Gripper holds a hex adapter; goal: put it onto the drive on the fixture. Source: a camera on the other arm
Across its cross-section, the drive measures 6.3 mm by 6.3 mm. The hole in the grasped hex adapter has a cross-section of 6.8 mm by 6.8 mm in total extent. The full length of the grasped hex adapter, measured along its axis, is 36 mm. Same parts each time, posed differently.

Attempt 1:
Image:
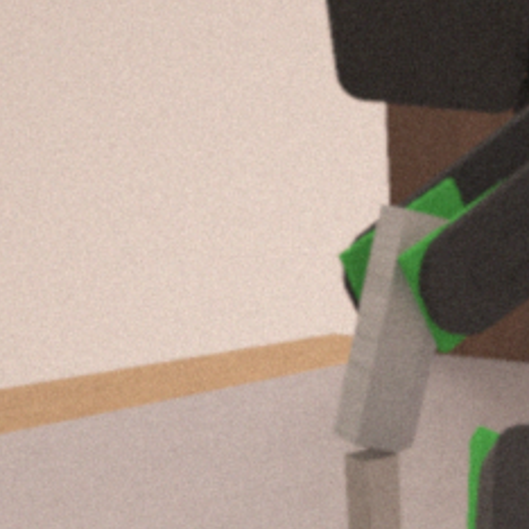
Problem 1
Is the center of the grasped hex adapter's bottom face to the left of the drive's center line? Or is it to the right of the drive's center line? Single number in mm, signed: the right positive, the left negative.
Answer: +0.4

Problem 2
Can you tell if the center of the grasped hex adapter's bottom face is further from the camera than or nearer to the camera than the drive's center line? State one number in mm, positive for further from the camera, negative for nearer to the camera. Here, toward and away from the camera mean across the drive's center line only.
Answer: +1.6

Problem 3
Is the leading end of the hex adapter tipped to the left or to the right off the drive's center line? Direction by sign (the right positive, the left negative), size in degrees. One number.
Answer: -14.8

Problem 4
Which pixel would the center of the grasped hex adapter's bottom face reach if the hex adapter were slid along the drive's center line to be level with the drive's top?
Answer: [373, 451]

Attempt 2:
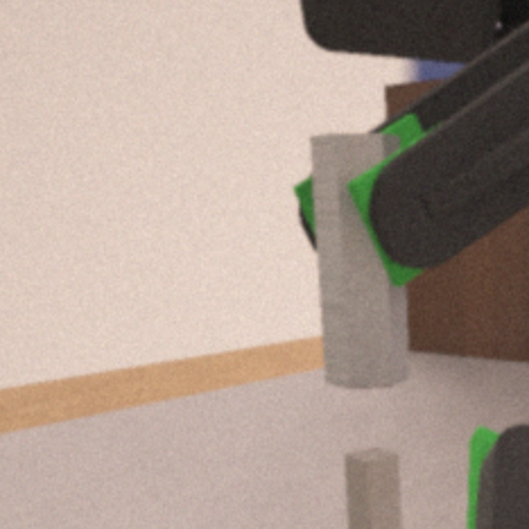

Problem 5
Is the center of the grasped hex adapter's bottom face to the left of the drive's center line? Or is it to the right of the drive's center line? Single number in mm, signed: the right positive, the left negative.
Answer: 0.0

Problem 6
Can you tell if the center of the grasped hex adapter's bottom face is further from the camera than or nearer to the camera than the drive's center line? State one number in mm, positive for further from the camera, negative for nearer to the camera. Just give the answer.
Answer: 0.0

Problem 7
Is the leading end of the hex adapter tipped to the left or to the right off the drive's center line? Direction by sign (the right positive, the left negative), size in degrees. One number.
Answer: 0.0

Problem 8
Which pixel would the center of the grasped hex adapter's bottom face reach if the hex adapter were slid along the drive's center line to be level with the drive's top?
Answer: [371, 454]
